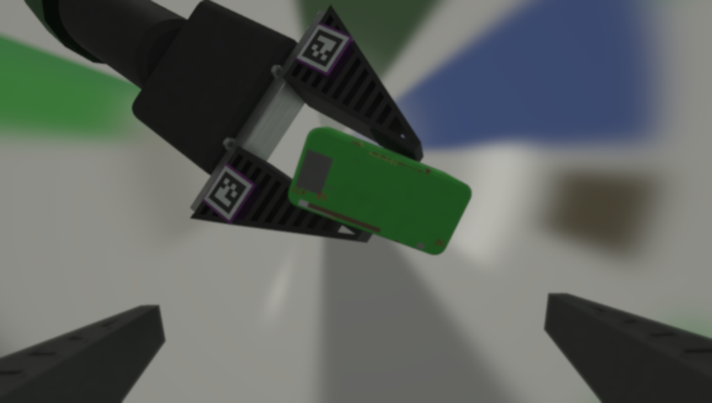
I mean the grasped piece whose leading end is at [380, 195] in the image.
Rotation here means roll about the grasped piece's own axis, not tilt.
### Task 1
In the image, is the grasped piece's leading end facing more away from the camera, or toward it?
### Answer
Toward

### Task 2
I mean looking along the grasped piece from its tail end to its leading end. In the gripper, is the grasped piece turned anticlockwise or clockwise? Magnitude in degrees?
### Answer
13.3 deg clockwise
